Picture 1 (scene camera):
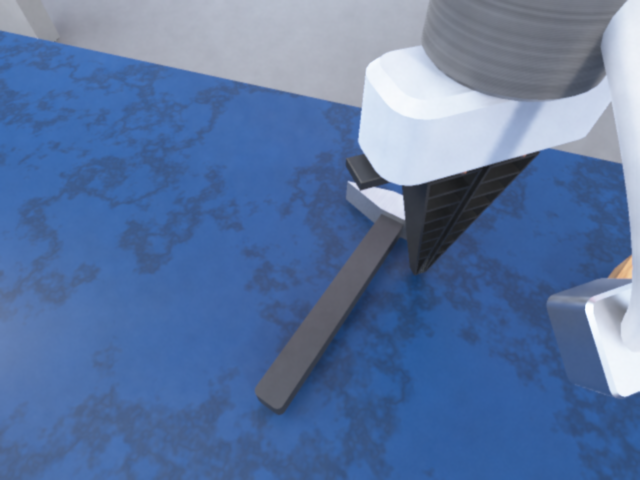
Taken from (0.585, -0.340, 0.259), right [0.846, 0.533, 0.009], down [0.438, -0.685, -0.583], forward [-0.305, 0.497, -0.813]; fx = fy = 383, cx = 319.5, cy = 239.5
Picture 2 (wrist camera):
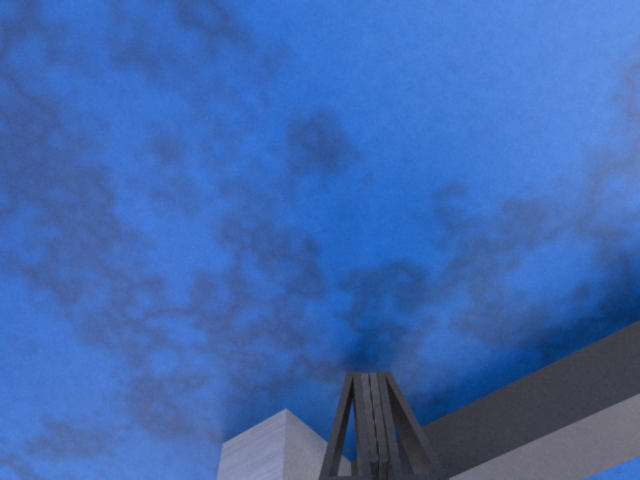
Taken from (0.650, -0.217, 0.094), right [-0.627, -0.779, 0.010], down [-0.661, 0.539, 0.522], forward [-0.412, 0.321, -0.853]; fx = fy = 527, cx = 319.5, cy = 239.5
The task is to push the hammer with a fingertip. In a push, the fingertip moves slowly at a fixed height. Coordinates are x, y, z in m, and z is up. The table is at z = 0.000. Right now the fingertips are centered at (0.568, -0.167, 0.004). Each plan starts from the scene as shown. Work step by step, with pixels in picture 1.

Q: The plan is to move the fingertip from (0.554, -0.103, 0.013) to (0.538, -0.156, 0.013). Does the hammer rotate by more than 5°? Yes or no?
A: Center of mass: (394, 224)
Path: (435, 202) to (390, 236)
Looking along the push, its line passes 0.007 m left of the center of mass.
Pushing on the left turns it clockwise.
Answer: Yes

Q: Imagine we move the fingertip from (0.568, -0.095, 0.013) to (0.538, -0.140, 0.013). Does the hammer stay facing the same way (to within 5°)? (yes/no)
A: Center of mass: (394, 224)
Path: (454, 203) to (399, 223)
Looking along the push, its line passes 0.002 m left of the center of mass.
The fingertip meets that side 33° from head-on, so it slides along it, and the force ends up left of the center of mass.
That turns it clockwise.
Answer: no

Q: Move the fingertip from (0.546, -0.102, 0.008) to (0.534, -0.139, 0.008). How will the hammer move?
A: Center of mass: (394, 224)
Path: (425, 202) to (395, 224)
Looking along the push, its line passes 0.001 m right of the center of mass.
That leaves almost no lever to turn it.
Answer: It slides along with almost no turn.

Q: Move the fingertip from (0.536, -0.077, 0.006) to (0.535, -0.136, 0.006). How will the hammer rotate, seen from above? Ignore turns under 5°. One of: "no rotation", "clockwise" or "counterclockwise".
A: Center of mass: (394, 224)
Path: (425, 181) to (396, 223)
The line of the push goes through the center of mass.
That leaves almost no lever to turn it.
Answer: no rotation

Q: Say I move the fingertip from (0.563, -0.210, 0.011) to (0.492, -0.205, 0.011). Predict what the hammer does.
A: Center of mass: (394, 224)
Path: (388, 305) to (309, 255)
Looking along the push, its line passes 0.066 m left of the center of mass.
Pushing on the left turns it clockwise.
Answer: It slides, and turns clockwise by about 35° (seen from above).
